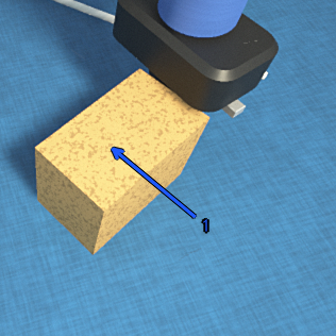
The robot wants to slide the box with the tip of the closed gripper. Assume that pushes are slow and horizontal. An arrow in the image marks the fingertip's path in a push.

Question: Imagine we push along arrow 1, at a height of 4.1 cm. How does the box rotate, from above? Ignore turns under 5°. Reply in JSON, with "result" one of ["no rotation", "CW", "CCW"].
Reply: {"result": "no rotation"}

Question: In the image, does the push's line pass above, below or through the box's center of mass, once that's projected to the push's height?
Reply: Through it

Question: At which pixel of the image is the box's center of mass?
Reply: (116, 162)

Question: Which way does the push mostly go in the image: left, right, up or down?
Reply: left

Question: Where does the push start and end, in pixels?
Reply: From (194, 216) to (113, 149)
